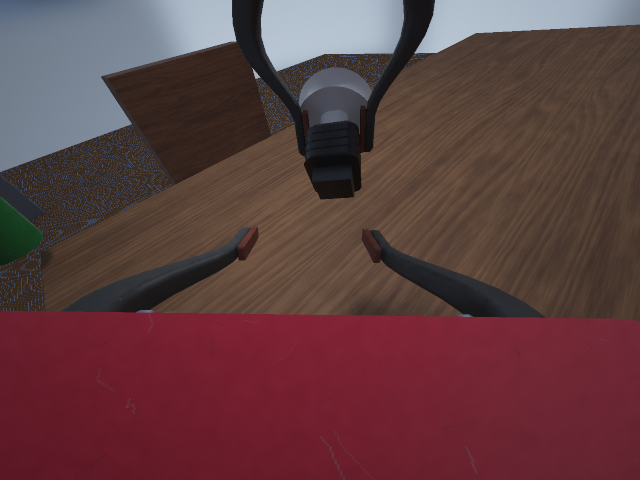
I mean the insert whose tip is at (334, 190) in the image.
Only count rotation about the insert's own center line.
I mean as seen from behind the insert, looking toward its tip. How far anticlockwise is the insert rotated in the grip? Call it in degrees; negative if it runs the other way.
-4.9

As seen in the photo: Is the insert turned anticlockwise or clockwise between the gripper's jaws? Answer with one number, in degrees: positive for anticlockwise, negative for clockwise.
4.9
